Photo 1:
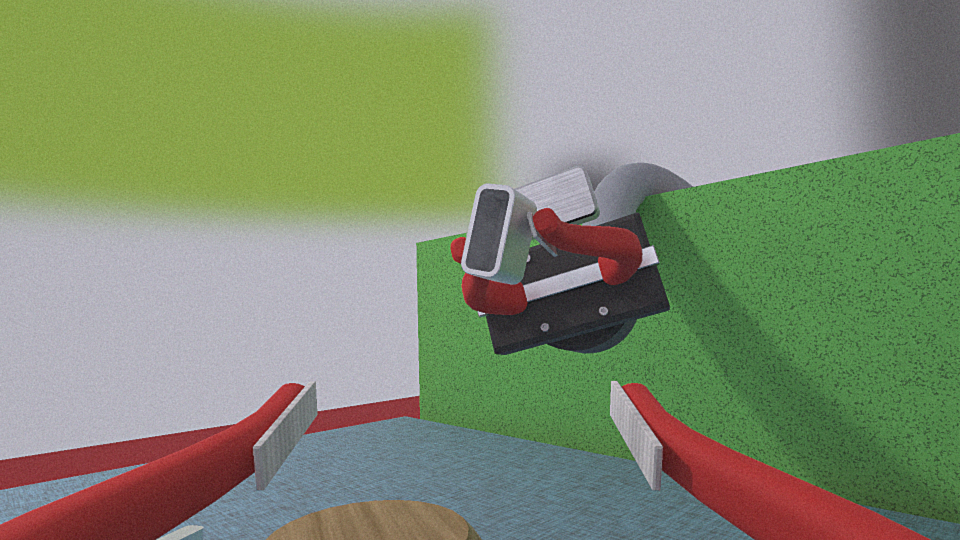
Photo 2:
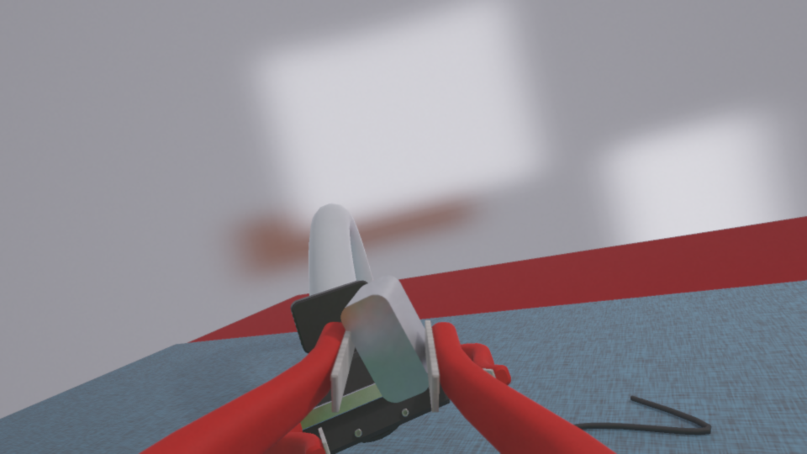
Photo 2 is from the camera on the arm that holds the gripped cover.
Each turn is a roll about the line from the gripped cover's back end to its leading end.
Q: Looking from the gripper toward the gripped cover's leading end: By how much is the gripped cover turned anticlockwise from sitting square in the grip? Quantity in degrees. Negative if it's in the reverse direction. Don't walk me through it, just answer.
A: 28
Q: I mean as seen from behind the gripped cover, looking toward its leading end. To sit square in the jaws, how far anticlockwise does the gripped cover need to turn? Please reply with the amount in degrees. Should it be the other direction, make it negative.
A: -28
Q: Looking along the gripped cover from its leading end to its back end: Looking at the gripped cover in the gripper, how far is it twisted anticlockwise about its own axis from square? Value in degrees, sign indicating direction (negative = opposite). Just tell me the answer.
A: -28
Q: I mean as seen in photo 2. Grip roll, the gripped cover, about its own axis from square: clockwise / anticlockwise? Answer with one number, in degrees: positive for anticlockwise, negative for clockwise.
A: 28
